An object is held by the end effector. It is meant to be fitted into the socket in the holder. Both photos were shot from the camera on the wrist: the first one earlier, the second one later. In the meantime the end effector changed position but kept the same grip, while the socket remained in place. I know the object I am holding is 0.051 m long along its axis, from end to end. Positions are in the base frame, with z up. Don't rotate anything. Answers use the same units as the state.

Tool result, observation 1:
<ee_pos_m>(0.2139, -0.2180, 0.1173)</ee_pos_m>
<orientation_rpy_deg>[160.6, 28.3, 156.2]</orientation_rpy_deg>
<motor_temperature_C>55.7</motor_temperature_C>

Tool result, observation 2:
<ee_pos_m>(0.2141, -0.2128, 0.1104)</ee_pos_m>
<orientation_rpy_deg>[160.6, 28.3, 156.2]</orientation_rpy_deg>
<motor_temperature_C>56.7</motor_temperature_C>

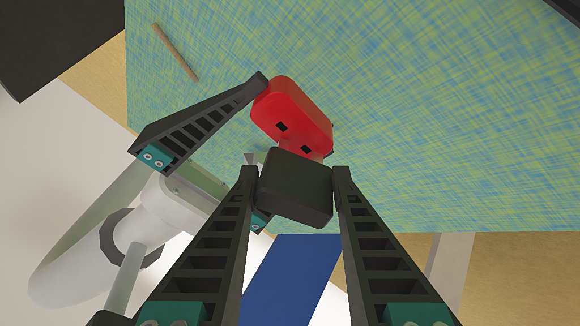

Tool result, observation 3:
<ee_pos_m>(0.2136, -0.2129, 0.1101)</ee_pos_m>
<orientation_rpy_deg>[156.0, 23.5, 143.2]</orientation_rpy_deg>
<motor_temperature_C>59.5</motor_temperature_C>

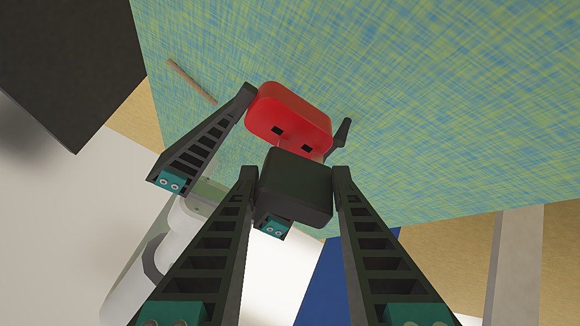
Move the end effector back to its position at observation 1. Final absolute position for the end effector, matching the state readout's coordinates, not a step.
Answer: (0.2139, -0.2180, 0.1173)

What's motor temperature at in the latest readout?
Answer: 59.5 C
